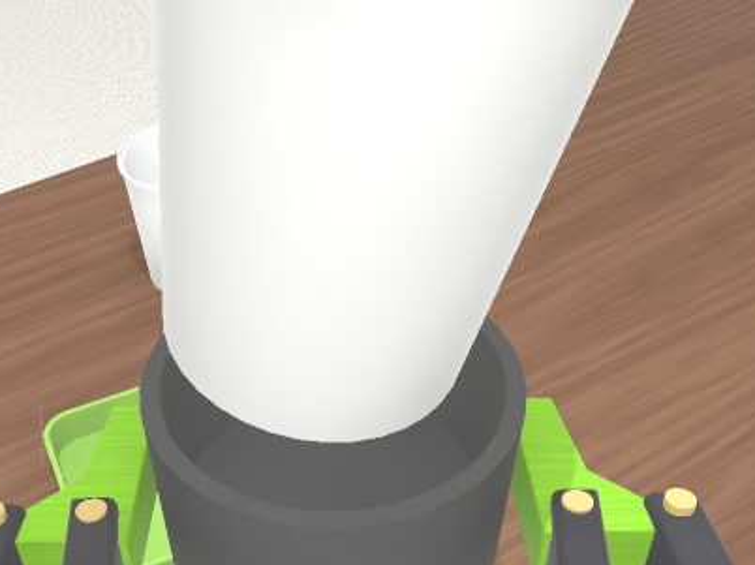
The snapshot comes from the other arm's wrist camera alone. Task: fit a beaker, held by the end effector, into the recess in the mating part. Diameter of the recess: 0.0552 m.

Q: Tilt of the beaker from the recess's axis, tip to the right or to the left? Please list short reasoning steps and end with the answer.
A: Tip at (315, 323)
30 mm back along its center line: (351, 152)
If it were straight, that would be at (311, 137)
The difference has a component of 40.5 px to the right
At about 7.92 px/mm, that's 40.5 / 7.92 = 5.1 mm
Its back end leans asin(5.1 / 30) = 10° that way, so its tip points to the left
Final answer: Left
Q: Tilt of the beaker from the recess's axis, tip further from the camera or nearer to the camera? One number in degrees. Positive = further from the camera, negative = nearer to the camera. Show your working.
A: If it were straight, the beaker would be seen about 51° from end-on
It's seen about 46° from end-on
Its back end leans 51 - 46 = 5° nearer to the camera, so its tip points further from the camera
Final answer: 5
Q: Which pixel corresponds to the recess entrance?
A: (332, 377)
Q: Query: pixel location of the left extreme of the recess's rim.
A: (160, 380)
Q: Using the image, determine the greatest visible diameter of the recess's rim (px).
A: 348 px
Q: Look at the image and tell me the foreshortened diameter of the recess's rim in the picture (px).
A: 234 px
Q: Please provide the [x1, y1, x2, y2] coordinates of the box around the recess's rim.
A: [159, 275, 506, 510]
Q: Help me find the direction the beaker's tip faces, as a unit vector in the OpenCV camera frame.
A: [-0.16, 0.60, 0.78]
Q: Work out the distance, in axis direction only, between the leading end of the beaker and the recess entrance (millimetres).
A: 10.8 mm
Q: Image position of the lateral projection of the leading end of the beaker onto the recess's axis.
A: (332, 324)
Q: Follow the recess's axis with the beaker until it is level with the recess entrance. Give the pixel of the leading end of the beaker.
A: (316, 376)
